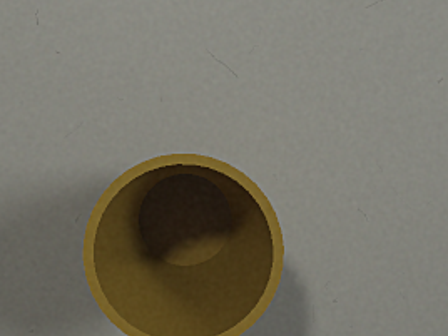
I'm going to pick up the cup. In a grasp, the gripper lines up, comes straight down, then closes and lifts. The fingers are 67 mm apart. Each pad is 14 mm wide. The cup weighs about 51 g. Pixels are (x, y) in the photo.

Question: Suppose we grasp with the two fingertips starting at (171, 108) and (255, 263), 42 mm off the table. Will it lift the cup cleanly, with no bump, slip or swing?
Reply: No
